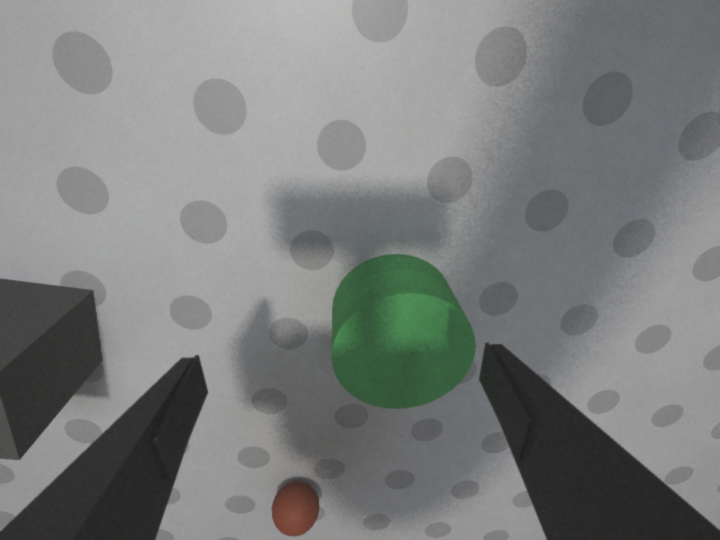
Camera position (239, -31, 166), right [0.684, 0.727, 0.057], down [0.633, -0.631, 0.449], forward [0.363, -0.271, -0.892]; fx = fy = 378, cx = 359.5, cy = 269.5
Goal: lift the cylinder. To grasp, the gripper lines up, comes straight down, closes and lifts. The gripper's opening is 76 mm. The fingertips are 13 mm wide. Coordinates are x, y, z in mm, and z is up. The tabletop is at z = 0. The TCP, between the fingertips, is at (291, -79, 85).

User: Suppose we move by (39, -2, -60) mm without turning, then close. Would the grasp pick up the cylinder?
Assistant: Yes.

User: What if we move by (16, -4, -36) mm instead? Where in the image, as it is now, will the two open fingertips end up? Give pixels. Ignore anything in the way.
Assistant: (263, 337) and (464, 329)

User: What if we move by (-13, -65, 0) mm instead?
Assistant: (38, 469) and (290, 455)
